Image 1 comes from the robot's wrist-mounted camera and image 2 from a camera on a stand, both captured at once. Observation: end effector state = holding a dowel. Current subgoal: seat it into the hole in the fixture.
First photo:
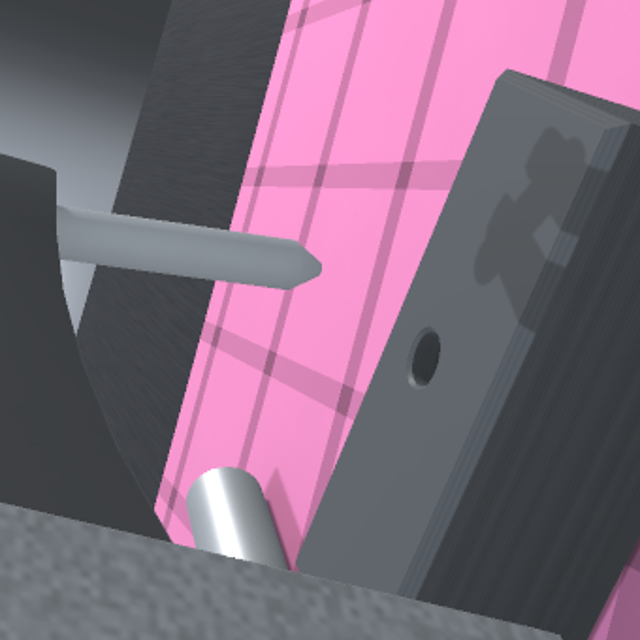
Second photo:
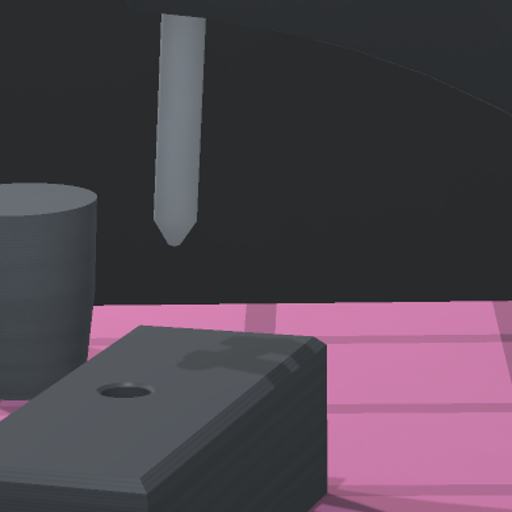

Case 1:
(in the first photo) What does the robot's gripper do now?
Swing the dowel's rear end 7° toward the top of the picture and 4° further from the camera, pivoting on its tip. Move the dowel 7 mm toward the bottom of the picture and 7 mm further from the camera. Then guide it straight in.
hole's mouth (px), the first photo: x=423, y=357
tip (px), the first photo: x=318, y=268
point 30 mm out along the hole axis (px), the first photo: x=211, y=300
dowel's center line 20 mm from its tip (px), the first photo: x=165, y=247
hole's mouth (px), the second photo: x=125, y=390
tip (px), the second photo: x=174, y=243
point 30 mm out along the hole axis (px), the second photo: x=120, y=186
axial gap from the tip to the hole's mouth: 20 mm
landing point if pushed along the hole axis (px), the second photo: x=176, y=376
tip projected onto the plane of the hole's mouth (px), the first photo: x=463, y=309

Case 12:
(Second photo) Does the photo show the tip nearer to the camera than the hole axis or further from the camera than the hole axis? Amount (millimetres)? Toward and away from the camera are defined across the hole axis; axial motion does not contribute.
7 mm further

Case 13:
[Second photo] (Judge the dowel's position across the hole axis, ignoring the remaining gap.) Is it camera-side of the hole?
No.
